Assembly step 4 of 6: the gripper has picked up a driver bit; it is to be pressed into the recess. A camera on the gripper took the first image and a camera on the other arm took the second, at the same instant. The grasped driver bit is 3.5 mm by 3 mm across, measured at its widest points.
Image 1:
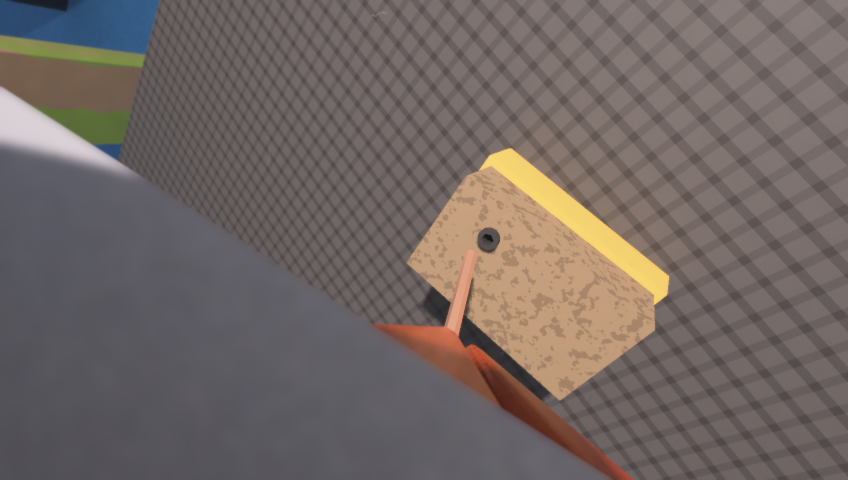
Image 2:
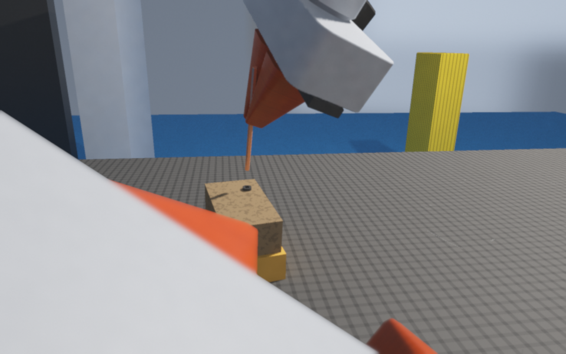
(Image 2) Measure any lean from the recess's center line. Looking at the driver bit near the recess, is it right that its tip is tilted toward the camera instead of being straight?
No
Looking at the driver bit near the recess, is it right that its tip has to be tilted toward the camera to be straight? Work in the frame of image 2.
Yes
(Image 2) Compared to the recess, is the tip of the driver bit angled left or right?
Left.
